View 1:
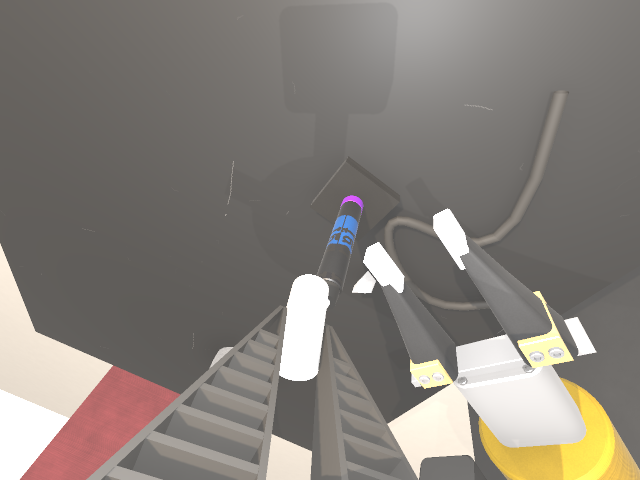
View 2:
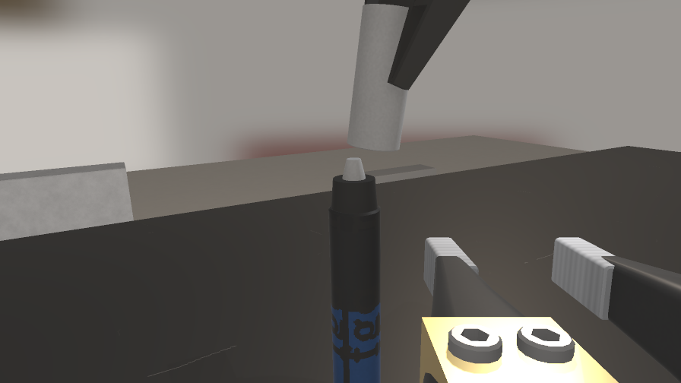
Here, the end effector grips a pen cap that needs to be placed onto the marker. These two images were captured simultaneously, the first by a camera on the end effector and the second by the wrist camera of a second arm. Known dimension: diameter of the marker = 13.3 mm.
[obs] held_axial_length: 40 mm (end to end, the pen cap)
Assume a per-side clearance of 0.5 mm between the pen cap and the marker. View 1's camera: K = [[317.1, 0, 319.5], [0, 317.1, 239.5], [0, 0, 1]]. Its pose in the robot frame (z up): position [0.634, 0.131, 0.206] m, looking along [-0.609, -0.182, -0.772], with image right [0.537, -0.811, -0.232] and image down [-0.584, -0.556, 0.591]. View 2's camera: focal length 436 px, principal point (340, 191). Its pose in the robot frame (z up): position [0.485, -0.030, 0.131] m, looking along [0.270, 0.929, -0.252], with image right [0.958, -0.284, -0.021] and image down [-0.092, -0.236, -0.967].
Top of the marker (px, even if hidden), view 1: (320, 310)
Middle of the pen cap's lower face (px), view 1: (310, 288)
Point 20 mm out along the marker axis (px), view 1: (310, 346)
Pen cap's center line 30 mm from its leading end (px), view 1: (299, 343)
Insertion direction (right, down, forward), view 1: [0.23, -0.59, 0.77]
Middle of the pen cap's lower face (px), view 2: (373, 146)
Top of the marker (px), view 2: (353, 158)
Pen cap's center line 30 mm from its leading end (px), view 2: (386, 45)
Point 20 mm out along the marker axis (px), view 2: (352, 85)
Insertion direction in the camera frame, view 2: [0.02, 0.97, 0.25]
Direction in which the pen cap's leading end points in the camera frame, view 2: [-0.11, 0.95, 0.28]
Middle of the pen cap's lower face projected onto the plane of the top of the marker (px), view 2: (373, 150)
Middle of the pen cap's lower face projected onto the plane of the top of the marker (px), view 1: (311, 286)
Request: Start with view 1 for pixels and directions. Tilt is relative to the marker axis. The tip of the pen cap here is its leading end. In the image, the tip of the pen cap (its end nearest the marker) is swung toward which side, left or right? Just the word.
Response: left
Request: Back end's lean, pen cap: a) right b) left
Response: a
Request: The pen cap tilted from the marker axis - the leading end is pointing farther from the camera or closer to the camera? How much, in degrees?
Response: Farther, 5.1 degrees
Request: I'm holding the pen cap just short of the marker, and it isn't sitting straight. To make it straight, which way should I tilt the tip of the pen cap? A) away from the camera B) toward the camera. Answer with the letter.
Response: B
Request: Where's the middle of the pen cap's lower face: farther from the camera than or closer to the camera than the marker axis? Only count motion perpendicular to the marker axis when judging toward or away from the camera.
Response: Closer
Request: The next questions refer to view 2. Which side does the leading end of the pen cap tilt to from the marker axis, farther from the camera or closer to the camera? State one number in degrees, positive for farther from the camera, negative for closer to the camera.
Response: 1.1
